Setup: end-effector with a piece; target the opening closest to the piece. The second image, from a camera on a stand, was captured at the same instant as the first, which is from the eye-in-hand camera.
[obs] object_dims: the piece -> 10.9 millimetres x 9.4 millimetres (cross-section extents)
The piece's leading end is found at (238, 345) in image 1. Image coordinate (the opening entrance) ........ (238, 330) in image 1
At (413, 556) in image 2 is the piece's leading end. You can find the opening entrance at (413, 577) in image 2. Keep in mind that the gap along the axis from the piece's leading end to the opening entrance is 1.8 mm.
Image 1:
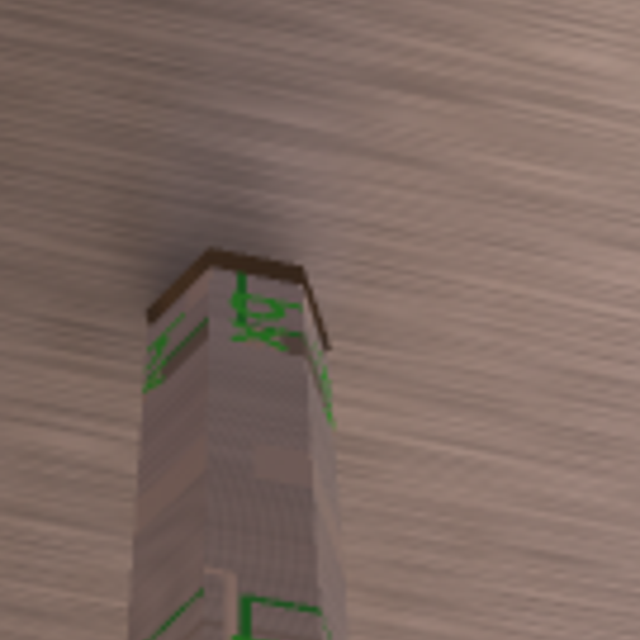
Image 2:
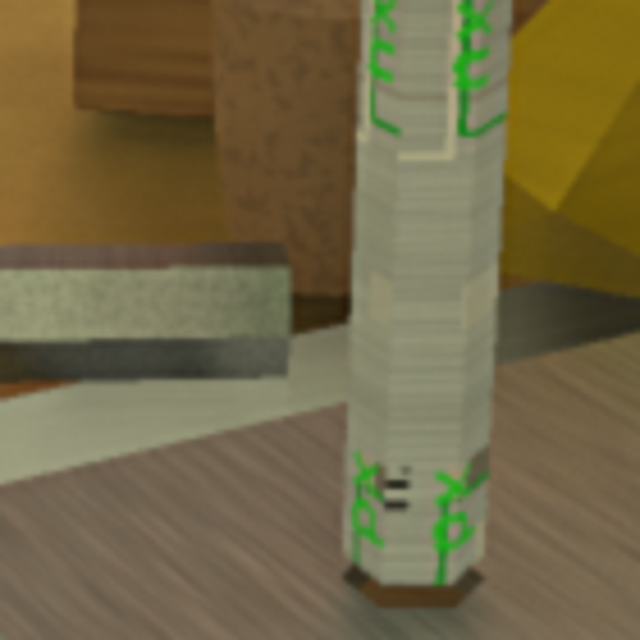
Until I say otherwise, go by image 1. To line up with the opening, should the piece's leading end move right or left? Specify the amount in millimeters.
0.0 mm
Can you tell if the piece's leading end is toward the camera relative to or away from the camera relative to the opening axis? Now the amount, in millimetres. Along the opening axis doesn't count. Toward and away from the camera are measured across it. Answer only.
Away, 0.1 mm
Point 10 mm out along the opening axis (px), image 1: (238, 409)
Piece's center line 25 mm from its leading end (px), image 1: (239, 566)
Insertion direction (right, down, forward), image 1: [-0.01, -0.42, 0.91]
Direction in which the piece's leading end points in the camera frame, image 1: [-0.01, -0.42, 0.91]
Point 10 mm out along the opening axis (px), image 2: (418, 457)
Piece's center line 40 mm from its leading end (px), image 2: (434, 56)
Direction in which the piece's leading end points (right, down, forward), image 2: [-0.04, 0.97, 0.25]
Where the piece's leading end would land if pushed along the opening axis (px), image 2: (412, 578)
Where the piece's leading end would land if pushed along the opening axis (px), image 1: (238, 332)
